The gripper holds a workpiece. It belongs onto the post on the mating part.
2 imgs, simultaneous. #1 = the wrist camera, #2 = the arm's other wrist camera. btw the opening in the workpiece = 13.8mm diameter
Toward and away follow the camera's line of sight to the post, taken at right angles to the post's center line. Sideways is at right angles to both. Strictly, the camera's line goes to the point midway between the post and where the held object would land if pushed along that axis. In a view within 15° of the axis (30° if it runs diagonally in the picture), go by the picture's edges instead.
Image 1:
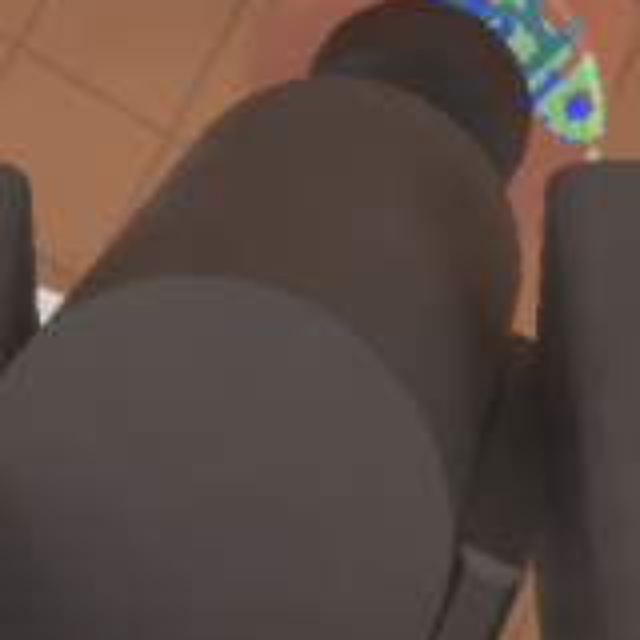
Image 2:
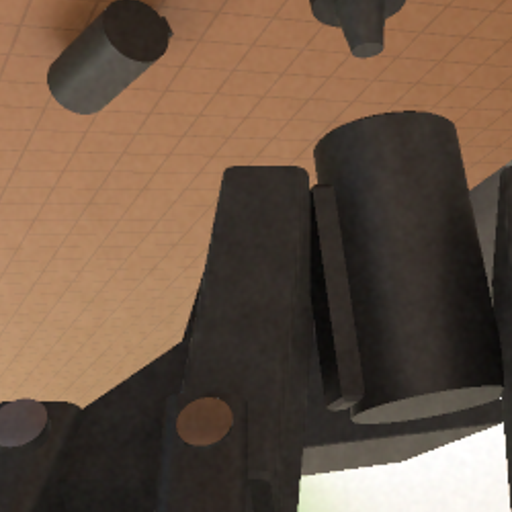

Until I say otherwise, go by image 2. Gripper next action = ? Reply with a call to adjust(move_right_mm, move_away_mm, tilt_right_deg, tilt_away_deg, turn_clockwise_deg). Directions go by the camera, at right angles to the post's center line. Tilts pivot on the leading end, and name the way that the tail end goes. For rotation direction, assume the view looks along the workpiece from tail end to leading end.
adjust(-0.1, 0.0, 0, 0, 0)
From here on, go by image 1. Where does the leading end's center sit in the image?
[338, 256]
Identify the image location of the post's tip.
[376, 187]
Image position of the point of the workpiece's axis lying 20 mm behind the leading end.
[260, 410]
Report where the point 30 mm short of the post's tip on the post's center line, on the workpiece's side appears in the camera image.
[268, 393]
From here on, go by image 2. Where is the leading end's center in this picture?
[384, 140]
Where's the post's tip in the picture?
[367, 50]
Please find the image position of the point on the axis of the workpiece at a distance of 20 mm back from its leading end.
[414, 308]
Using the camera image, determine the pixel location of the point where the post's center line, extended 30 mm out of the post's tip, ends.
[411, 289]
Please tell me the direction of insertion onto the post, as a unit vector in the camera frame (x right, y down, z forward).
[-0.18, -0.89, 0.41]
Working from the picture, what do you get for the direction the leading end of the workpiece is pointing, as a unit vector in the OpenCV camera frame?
[-0.18, -0.89, 0.41]
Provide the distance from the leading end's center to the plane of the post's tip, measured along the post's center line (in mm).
12.0
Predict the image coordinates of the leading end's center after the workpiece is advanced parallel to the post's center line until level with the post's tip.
[368, 50]
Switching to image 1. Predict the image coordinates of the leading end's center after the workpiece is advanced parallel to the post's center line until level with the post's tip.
[375, 186]
